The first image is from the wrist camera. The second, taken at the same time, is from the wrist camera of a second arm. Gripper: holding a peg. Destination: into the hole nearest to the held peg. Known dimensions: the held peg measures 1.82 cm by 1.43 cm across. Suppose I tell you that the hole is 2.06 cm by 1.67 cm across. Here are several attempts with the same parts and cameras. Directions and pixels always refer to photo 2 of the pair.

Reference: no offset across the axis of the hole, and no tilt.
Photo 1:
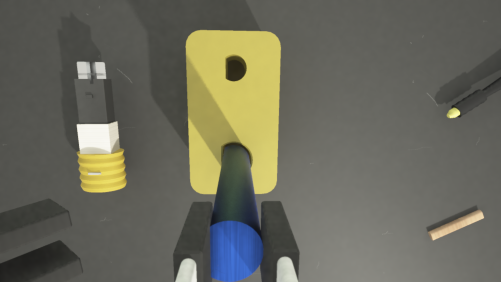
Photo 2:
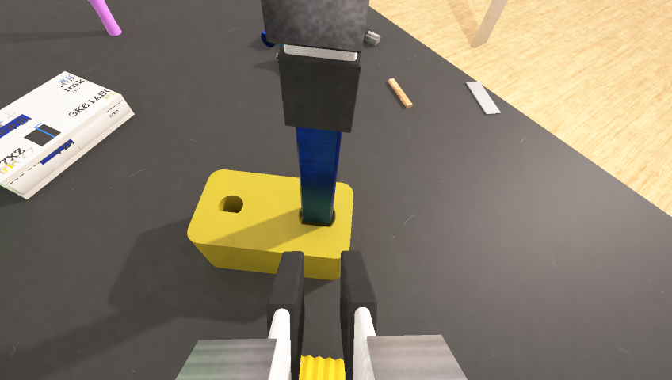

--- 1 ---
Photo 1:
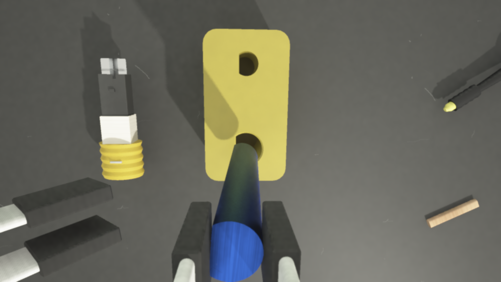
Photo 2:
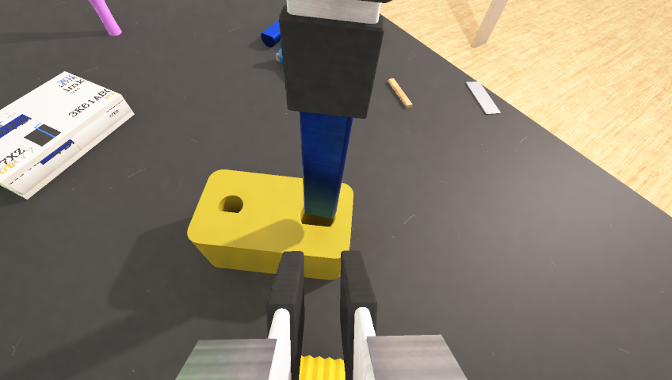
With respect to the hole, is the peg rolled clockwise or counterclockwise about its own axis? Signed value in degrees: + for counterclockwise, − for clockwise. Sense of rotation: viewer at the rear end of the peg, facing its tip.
-5.0
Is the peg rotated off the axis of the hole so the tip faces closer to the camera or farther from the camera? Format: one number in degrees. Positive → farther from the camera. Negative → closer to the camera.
3.1
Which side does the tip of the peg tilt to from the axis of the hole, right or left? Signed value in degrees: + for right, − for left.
-0.6
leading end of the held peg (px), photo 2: (320, 207)

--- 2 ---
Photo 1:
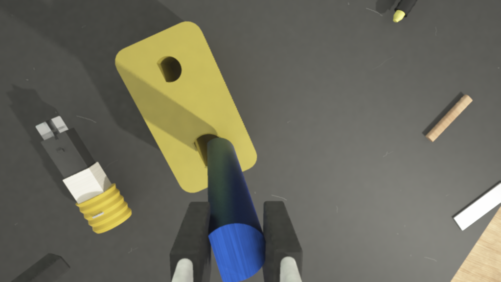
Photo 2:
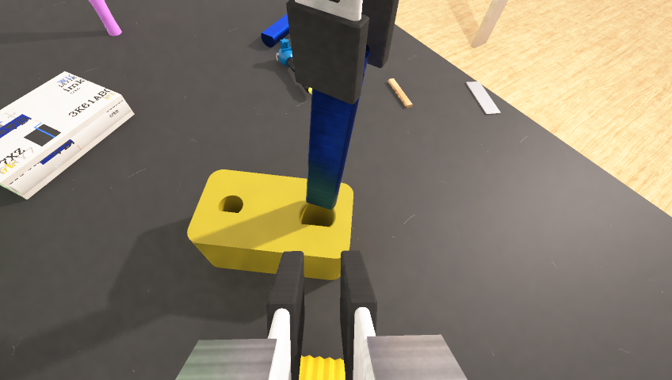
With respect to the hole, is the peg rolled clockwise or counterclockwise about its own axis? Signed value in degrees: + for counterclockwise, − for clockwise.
-10.3
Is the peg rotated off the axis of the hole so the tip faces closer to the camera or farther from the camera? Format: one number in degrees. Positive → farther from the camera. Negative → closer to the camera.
-1.8
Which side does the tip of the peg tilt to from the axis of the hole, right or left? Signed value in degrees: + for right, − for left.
-2.9
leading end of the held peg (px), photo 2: (321, 199)
